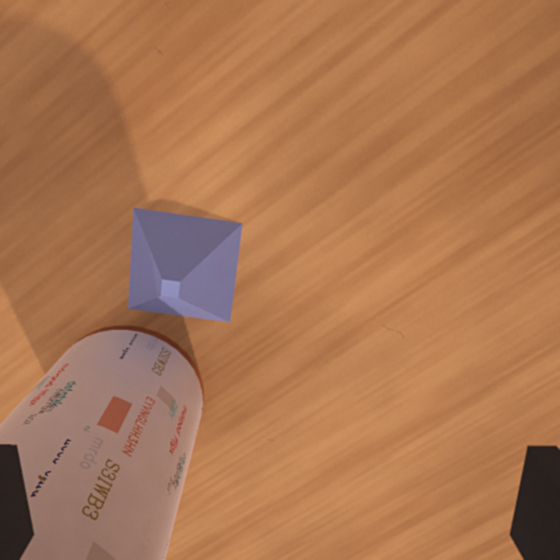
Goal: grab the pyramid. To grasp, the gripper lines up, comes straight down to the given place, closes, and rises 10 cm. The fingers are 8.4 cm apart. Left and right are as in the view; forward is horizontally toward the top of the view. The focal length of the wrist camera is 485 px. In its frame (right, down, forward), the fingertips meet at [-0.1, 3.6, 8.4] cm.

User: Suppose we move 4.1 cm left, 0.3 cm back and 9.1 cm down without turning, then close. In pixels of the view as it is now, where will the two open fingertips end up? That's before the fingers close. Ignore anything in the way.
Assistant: [38, 307] and [277, 308]

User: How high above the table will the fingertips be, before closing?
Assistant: 3.2 cm

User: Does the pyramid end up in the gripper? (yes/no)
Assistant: no
